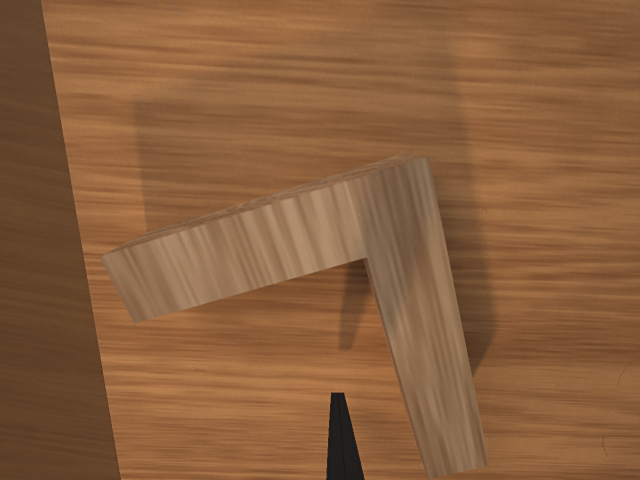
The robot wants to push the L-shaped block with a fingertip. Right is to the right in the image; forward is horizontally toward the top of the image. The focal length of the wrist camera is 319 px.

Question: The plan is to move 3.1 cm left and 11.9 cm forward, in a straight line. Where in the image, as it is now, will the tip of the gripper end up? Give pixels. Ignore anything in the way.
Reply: [251, 123]

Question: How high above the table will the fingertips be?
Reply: 1.6 cm

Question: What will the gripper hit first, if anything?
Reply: The L-shaped block

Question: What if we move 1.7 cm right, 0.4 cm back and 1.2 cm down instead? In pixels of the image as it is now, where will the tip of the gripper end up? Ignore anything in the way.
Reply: [370, 392]

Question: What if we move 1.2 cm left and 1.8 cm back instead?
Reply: [310, 436]
